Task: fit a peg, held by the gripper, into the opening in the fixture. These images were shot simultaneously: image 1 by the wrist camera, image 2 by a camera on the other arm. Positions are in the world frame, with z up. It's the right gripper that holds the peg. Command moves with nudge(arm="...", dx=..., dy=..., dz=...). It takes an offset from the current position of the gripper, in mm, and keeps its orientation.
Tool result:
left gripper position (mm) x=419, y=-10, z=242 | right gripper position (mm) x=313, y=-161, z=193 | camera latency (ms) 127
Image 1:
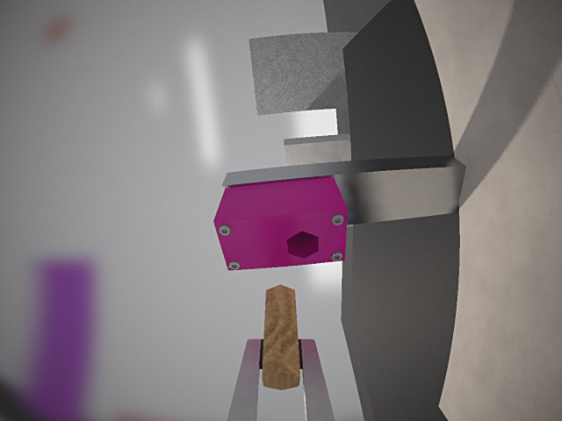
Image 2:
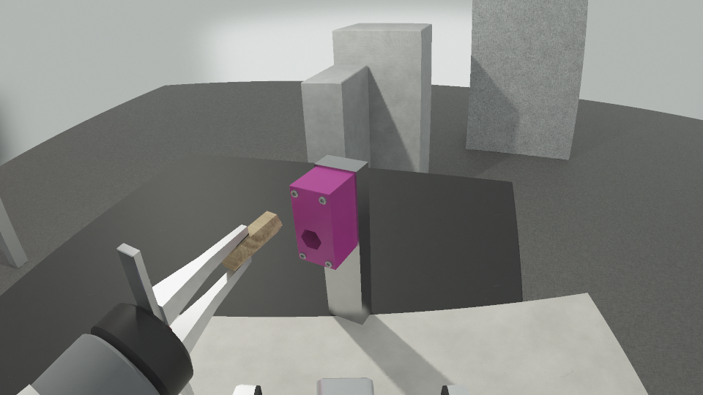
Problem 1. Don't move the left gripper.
nudge(arm="left", dx=0, dy=0, dz=0)
